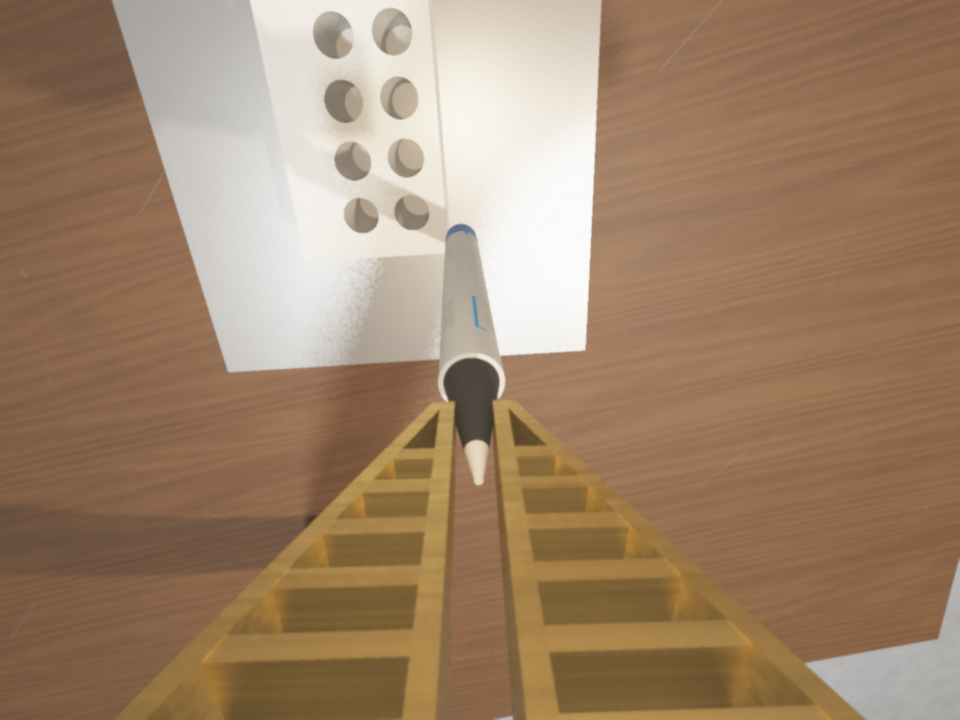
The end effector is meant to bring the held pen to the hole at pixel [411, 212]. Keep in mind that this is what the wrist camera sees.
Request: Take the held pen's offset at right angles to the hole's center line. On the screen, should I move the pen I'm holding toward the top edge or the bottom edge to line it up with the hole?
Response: top
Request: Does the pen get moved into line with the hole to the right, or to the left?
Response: left
